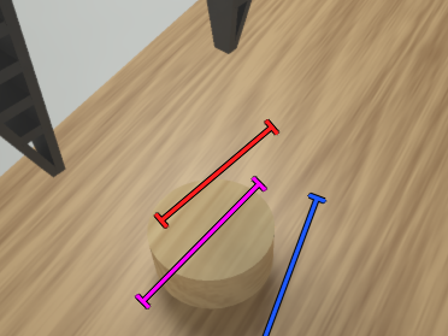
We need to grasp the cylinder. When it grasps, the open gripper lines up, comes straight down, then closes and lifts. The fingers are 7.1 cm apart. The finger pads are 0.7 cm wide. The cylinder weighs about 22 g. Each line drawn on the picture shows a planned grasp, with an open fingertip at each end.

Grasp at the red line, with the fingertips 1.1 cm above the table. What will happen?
A finger hits the cylinder on the way in.
